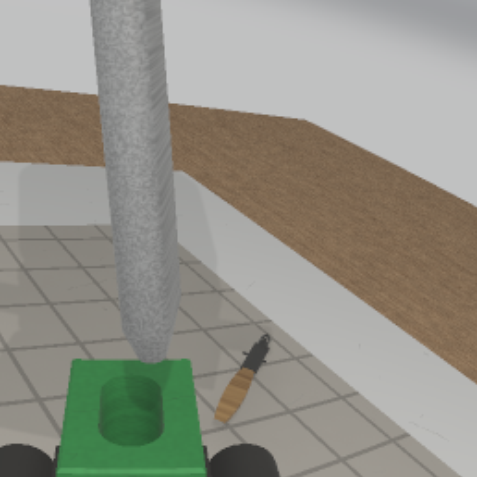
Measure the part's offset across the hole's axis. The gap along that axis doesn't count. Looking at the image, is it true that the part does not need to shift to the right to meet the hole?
Yes
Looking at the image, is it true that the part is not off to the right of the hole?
No
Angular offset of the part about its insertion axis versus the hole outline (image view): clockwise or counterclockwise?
clockwise
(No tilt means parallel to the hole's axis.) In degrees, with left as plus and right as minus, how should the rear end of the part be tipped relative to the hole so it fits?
-5°
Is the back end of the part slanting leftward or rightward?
It slants leftward.
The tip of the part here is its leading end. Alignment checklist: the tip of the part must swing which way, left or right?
left
